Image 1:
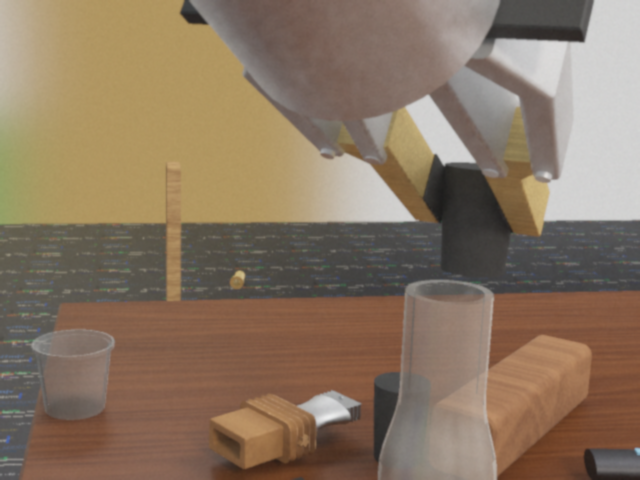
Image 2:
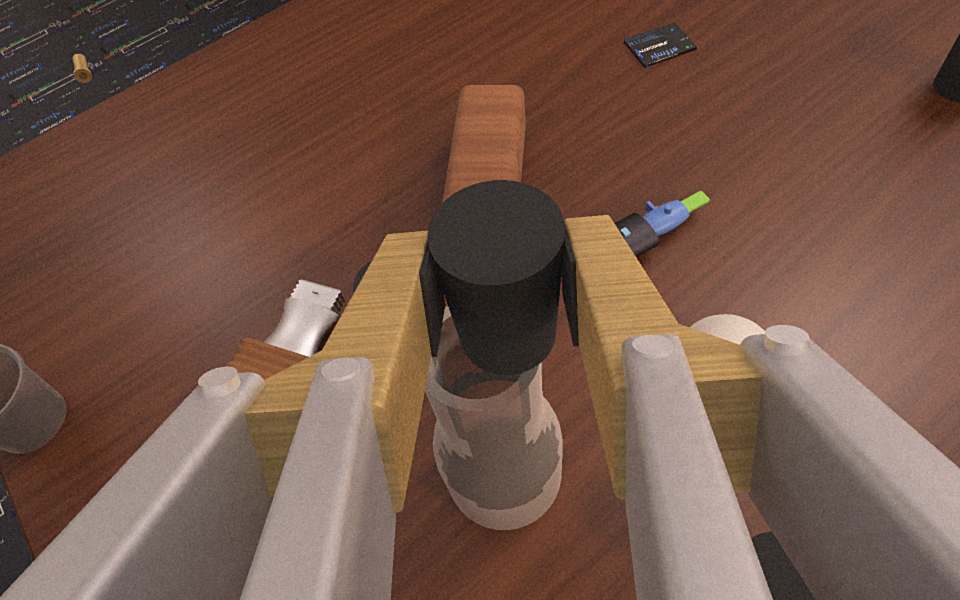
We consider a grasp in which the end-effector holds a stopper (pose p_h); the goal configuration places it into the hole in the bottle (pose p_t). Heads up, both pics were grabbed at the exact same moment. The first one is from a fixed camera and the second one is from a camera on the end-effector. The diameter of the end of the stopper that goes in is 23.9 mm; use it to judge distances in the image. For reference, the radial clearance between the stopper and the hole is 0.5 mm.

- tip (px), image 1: (472, 270)
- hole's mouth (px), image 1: (449, 291)
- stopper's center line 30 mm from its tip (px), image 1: (480, 184)
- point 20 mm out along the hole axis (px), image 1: (453, 236)
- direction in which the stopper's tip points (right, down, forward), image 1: [-0.06, 0.98, 0.18]
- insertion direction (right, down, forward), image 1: [-0.03, 0.97, 0.23]
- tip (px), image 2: (507, 332)
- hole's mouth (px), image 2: (477, 351)
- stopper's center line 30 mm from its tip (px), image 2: (497, 250)
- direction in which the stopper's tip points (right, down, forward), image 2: [0.10, 0.57, 0.82]
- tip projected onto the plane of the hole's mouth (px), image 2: (509, 350)
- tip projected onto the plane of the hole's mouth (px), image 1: (470, 295)

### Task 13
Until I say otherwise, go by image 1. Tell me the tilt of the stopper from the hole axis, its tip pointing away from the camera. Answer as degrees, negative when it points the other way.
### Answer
-3.4

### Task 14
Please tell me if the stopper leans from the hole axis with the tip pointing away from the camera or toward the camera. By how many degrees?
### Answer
toward, 3.4 degrees

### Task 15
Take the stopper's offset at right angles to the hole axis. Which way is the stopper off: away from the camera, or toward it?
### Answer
toward

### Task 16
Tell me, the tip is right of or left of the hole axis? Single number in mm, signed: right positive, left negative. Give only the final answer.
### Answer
7.4

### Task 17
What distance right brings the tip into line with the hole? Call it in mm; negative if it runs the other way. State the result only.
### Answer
-7.4

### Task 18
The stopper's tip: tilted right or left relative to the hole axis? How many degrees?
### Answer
left, 1.0 degrees

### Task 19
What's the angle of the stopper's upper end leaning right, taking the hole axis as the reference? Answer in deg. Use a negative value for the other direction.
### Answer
1.0
